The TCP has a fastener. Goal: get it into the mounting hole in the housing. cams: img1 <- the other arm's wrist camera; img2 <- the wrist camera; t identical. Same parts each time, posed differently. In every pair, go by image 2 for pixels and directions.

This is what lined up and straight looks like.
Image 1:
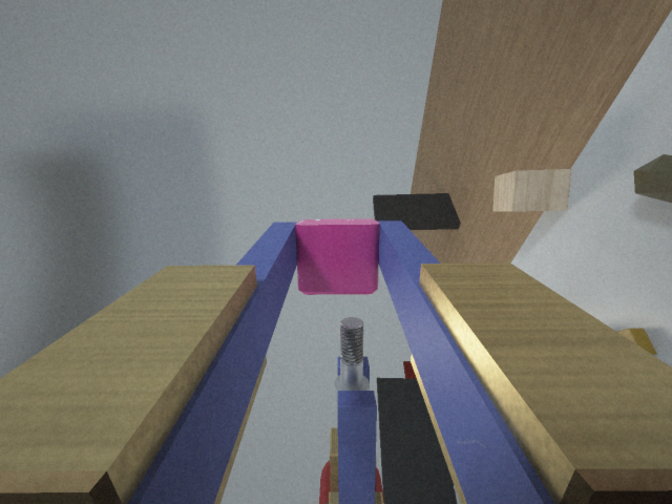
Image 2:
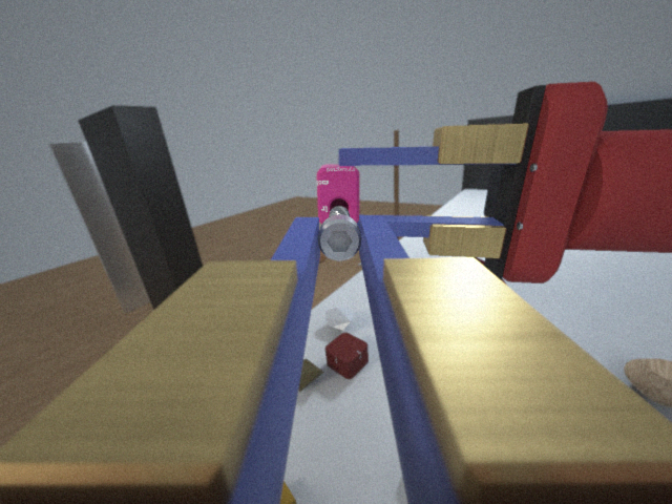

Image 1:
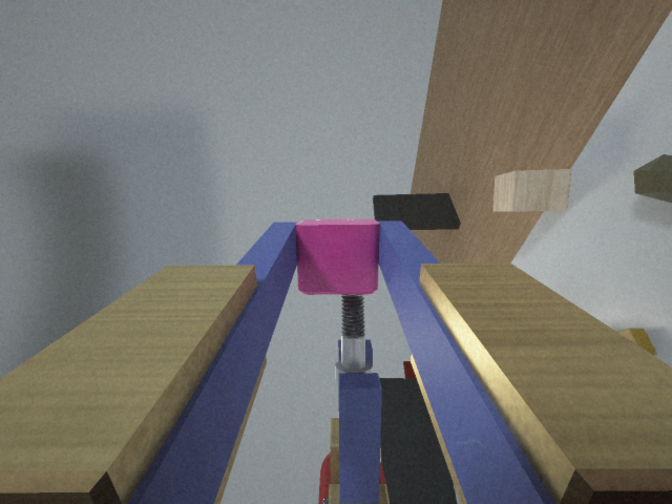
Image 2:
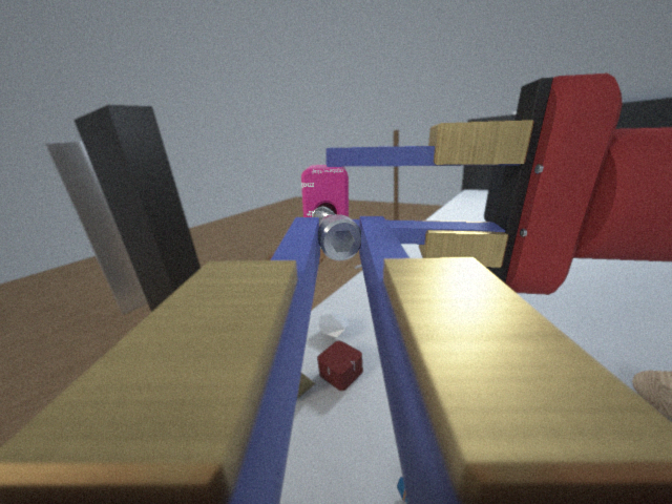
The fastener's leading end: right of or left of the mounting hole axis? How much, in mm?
Left, 2 mm
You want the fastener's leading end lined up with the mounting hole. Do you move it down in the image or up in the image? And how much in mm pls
0 mm
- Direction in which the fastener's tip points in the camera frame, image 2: [-0.24, -0.36, 0.90]
